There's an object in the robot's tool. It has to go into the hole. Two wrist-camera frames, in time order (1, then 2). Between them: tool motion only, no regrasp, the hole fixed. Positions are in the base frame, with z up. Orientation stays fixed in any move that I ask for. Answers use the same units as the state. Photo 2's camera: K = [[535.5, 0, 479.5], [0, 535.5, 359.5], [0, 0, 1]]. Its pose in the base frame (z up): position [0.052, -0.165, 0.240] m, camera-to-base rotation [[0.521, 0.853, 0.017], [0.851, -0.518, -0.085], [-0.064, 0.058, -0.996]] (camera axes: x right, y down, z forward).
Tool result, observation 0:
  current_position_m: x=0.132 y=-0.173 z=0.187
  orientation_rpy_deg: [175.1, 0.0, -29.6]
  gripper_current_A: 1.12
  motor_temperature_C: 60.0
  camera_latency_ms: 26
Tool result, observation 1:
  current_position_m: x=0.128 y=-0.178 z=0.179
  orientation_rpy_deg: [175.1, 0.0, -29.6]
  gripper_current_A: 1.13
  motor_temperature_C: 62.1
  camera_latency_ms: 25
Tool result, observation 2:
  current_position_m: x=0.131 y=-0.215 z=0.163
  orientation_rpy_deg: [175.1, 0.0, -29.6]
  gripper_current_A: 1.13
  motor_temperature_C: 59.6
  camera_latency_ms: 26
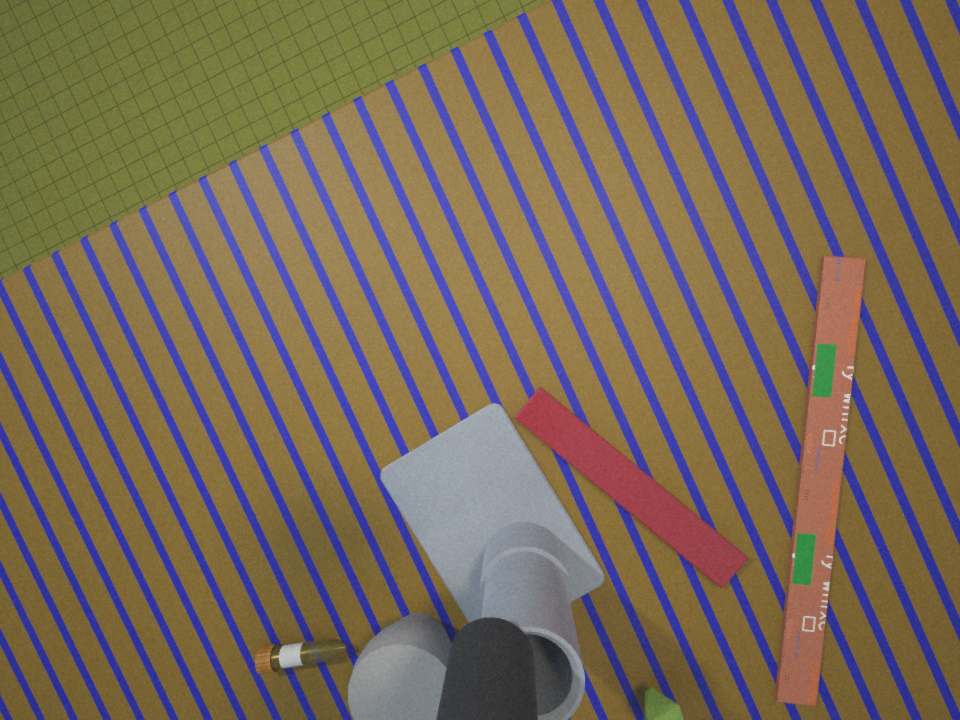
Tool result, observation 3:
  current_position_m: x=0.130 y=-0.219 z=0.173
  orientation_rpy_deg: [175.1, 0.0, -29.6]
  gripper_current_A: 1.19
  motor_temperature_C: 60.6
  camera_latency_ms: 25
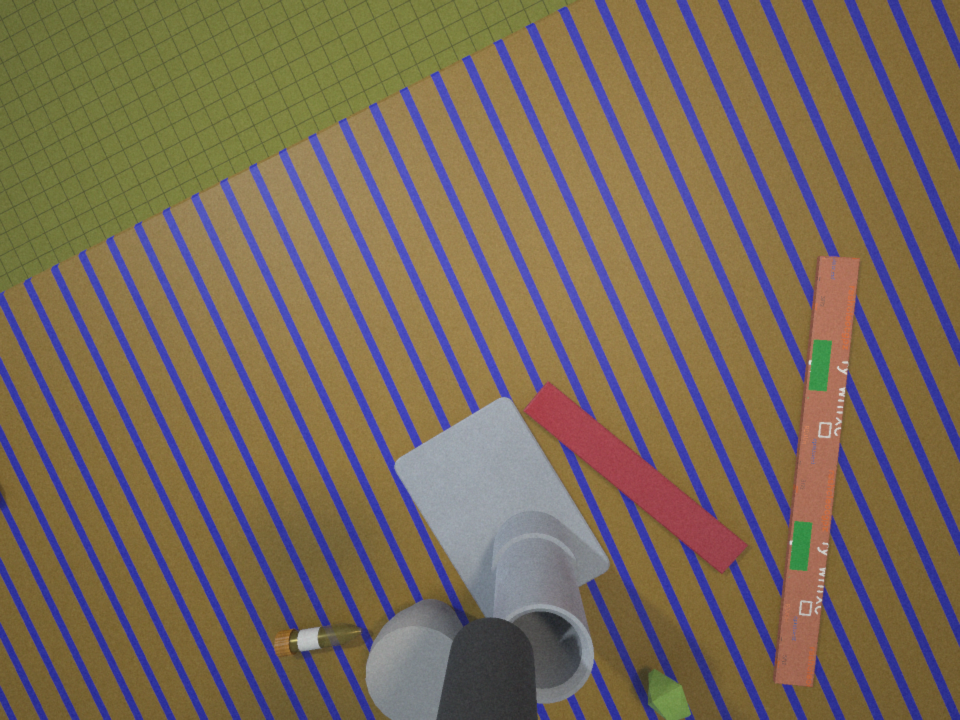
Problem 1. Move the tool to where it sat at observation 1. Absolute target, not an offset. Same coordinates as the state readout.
x=0.128 y=-0.178 z=0.179
